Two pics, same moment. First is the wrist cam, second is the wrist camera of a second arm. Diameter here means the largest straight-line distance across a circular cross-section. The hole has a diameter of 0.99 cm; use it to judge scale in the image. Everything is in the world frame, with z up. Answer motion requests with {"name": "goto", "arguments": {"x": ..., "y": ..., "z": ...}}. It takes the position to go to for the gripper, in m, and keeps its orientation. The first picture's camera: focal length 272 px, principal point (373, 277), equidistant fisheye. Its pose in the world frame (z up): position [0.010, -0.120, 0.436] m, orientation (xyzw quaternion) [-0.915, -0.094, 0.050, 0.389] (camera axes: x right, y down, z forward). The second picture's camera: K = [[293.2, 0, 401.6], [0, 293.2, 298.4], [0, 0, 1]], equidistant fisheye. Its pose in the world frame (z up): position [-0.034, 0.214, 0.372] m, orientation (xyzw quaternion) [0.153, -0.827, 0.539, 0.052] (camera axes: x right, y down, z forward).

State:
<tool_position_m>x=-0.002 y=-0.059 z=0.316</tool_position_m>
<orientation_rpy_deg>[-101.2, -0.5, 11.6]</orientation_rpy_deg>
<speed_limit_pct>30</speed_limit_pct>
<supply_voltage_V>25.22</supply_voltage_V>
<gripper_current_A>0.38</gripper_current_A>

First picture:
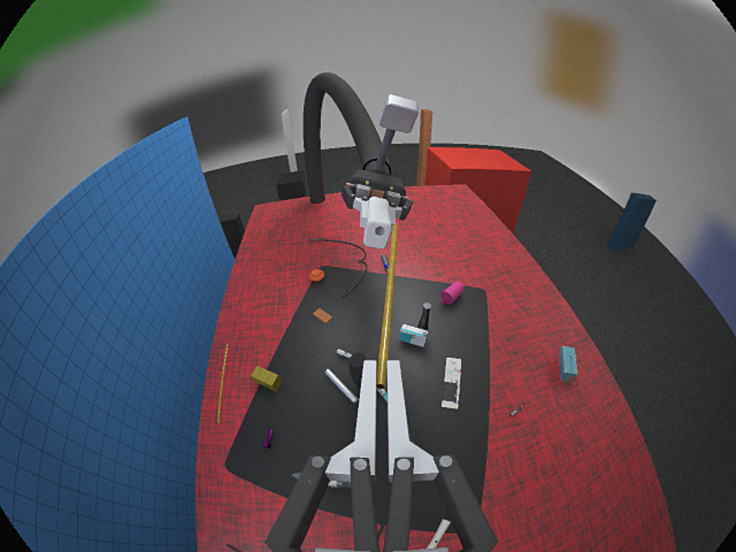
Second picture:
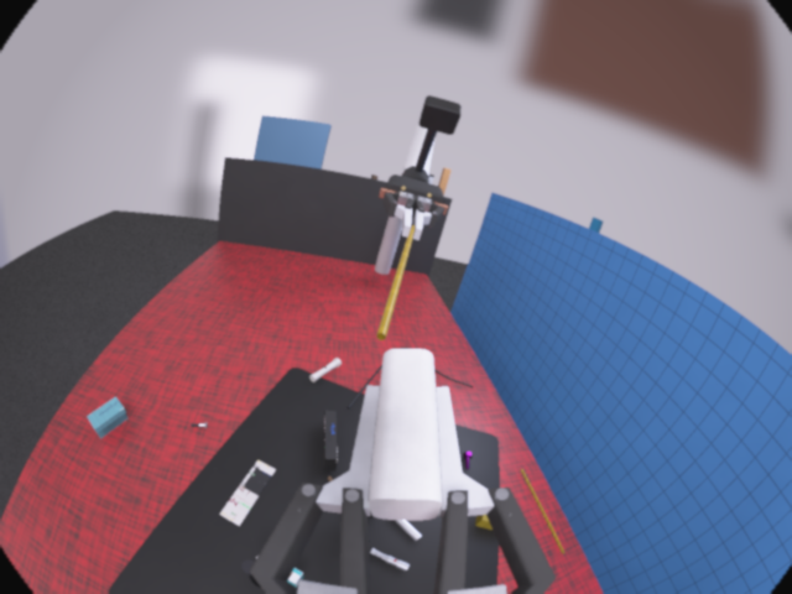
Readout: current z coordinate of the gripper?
0.316

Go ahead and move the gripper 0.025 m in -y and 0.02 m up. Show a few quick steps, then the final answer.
Now at x=-0.002 y=-0.059 z=0.316
Move by x=0.000 y=-0.025 z=0.020
x: -0.002 + 0.000 = -0.002
y: -0.059 - 0.025 = -0.084
z: 0.316 + 0.020 = 0.336
=> {"name": "goto", "arguments": {"x": -0.002, "y": -0.084, "z": 0.336}}

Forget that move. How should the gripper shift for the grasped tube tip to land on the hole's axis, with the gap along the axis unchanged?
{"name": "goto", "arguments": {"x": -0.016, "y": -0.063, "z": 0.309}}
